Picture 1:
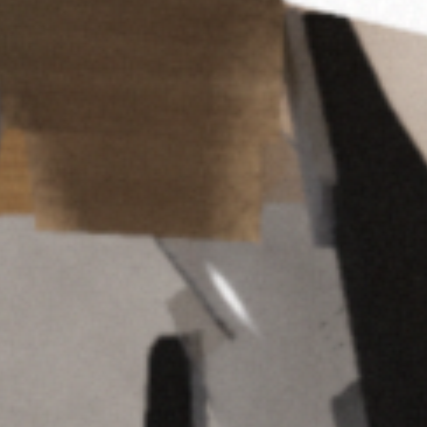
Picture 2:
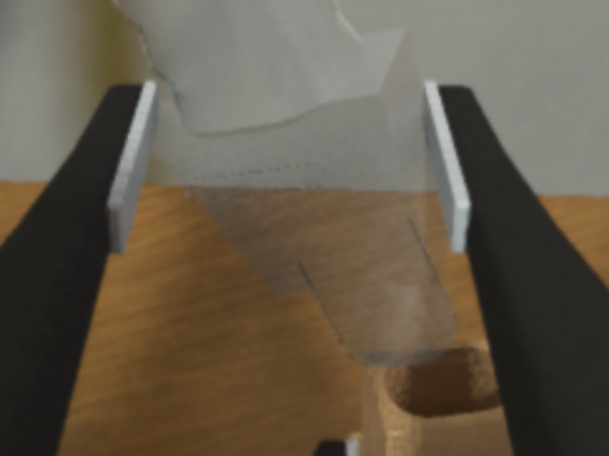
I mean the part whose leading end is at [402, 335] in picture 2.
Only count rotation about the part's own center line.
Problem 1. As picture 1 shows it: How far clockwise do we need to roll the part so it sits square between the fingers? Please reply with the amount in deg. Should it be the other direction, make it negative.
22
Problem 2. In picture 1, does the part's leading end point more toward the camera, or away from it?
Toward
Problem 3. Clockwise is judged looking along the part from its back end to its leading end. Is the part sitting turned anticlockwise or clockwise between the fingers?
Clockwise
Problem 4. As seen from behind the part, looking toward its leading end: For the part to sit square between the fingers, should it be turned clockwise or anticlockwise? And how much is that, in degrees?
22° anticlockwise
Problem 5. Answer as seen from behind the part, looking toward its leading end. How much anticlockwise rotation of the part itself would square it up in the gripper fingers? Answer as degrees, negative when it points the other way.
22
